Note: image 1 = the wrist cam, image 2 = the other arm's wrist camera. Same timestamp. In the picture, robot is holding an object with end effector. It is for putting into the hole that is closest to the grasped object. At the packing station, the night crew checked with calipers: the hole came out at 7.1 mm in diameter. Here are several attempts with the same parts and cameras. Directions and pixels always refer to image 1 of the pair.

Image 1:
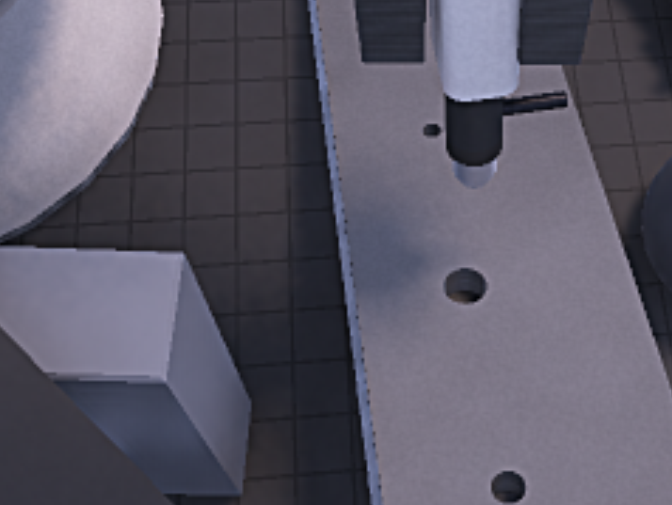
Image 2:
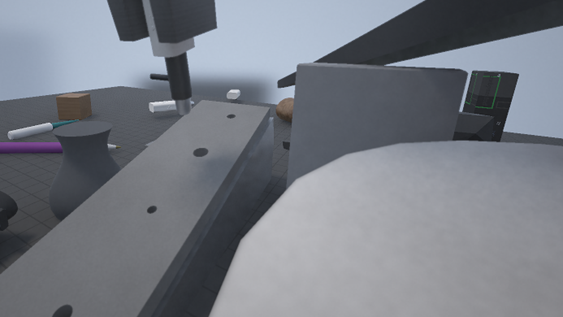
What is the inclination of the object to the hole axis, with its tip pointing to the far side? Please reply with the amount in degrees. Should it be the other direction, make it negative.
1

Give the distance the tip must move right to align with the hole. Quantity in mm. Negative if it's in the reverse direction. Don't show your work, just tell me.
-1.1

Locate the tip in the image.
(474, 177)

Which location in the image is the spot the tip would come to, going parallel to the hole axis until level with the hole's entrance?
(472, 265)

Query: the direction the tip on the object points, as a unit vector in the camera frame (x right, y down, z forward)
[0.01, 0.67, 0.74]

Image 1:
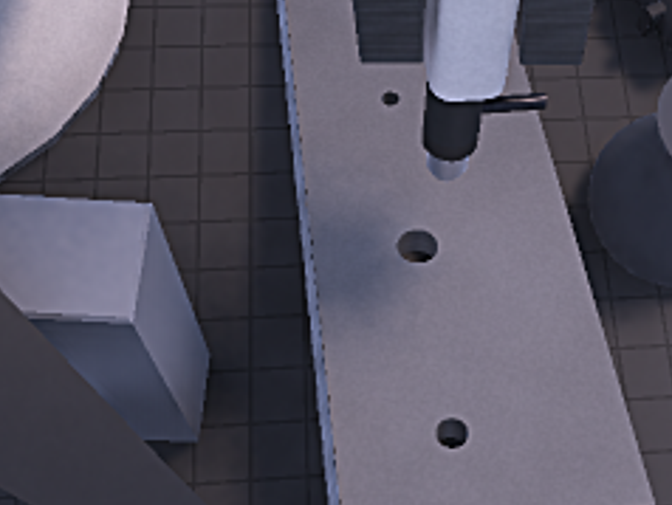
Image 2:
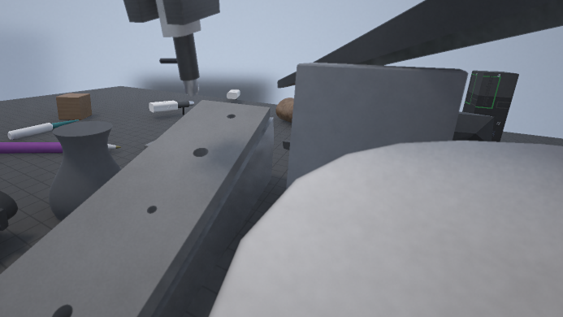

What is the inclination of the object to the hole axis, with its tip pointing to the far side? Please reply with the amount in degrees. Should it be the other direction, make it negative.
2

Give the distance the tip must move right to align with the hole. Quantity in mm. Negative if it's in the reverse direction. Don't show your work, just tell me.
-4.0

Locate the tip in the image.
(445, 170)

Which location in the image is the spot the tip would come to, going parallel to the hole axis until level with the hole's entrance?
(439, 269)

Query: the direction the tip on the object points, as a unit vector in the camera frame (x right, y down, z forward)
[-0.09, 0.63, 0.77]

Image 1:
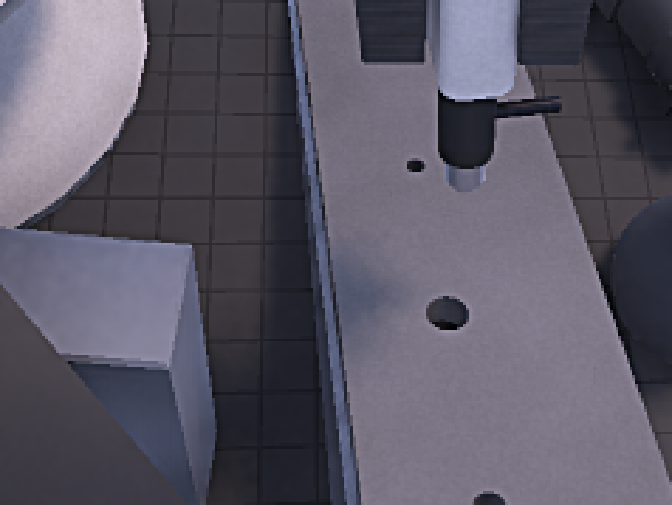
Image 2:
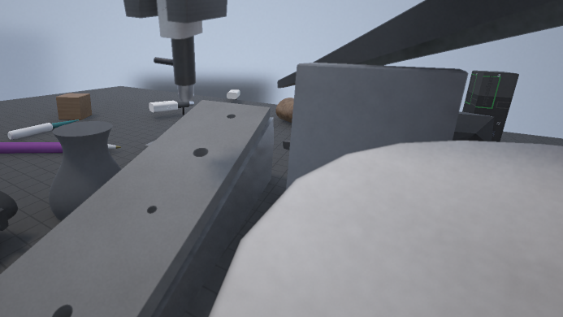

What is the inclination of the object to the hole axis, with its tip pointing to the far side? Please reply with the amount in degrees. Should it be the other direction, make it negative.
5

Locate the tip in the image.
(464, 181)

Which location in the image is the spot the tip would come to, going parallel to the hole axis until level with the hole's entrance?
(448, 300)

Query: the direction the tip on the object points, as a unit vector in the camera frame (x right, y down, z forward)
[-0.03, 0.69, 0.72]

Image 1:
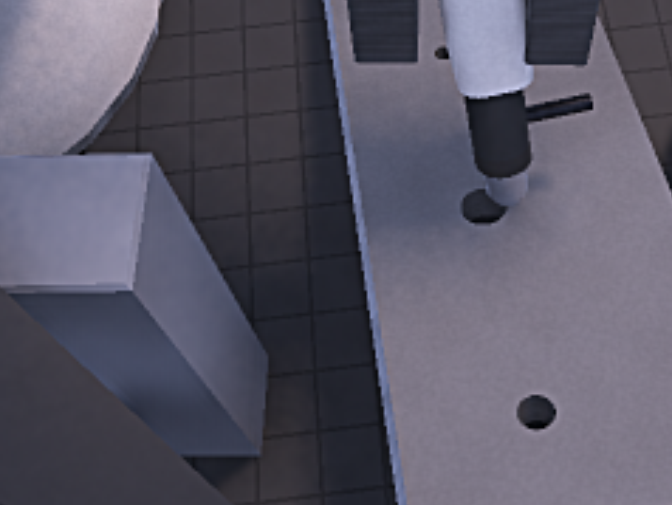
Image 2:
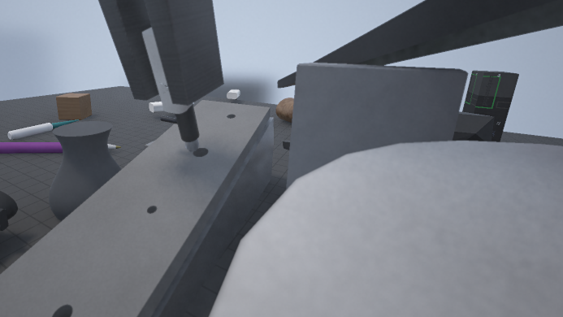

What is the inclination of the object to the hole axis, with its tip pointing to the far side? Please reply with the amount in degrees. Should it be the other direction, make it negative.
-6

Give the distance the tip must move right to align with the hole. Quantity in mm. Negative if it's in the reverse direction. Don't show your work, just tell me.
-3.8

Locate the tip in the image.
(508, 196)

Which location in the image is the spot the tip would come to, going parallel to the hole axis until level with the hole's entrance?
(509, 201)

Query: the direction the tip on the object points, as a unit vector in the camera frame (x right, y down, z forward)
[0.13, 0.76, 0.64]
